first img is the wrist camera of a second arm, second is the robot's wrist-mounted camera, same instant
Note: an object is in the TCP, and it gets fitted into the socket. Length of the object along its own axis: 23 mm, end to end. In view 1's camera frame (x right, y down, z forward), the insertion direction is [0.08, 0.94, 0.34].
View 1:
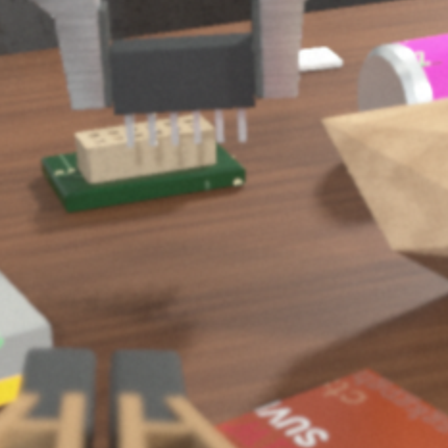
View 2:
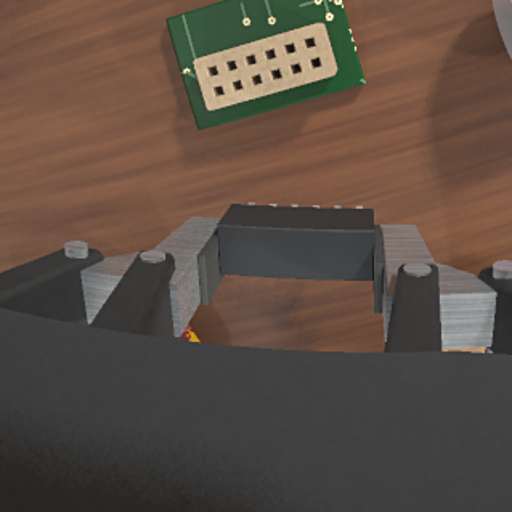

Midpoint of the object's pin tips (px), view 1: [186, 139]
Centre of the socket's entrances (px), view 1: [144, 130]
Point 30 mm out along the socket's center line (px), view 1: [135, 16]
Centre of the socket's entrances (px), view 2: [263, 67]
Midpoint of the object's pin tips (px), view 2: [305, 218]
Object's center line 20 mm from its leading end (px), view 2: [296, 249]
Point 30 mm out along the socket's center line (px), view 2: [236, 79]
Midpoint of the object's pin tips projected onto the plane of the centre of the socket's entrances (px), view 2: [308, 206]
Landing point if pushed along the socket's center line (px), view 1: [188, 175]
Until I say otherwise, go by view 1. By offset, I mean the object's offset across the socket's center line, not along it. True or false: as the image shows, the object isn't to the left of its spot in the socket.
True
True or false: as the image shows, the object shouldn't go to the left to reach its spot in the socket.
False
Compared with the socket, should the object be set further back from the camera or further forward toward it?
Further back
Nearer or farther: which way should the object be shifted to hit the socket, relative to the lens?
Farther
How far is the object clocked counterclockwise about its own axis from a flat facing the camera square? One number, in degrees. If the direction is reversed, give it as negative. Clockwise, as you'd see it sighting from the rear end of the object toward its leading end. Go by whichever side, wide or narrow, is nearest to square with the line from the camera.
-1.1
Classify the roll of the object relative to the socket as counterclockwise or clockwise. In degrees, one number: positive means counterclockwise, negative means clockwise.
-17.1
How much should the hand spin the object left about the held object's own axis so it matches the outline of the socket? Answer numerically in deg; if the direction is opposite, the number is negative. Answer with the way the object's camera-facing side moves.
-17.1
